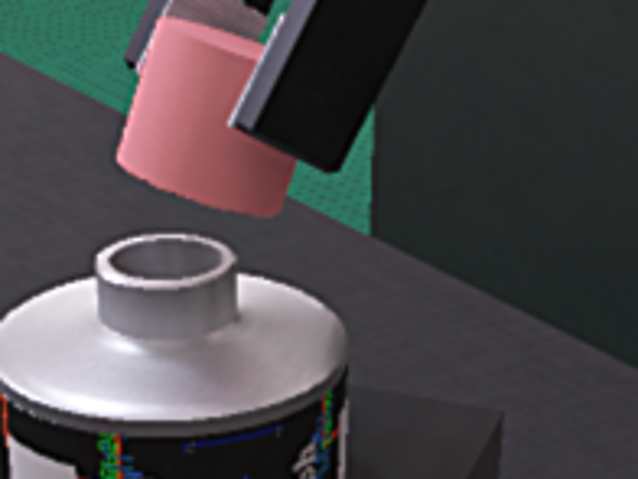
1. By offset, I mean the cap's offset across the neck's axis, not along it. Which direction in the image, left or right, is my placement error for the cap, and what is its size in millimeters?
Right, 6 mm

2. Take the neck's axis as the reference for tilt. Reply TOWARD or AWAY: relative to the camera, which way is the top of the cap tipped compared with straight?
AWAY

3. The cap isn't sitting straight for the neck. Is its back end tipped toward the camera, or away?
Away

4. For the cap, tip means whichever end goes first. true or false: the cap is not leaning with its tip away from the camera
true

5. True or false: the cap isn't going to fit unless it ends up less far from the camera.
True

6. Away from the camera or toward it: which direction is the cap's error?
Away from the camera.

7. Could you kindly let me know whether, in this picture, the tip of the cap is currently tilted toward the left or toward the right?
The tip is tilted toward the left.
